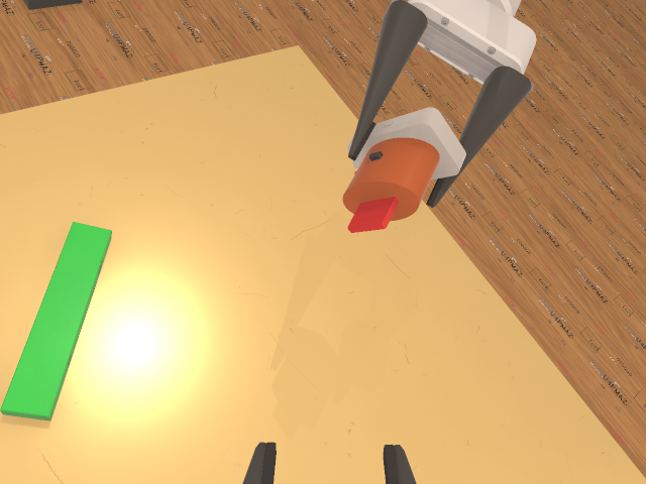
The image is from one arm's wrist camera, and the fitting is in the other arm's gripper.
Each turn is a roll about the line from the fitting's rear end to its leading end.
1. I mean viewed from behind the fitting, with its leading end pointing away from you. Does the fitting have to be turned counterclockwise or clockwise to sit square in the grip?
clockwise
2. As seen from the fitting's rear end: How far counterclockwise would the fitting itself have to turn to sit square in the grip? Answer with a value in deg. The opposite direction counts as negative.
-30.3
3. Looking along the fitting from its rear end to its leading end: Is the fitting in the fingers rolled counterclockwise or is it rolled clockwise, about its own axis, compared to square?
counterclockwise
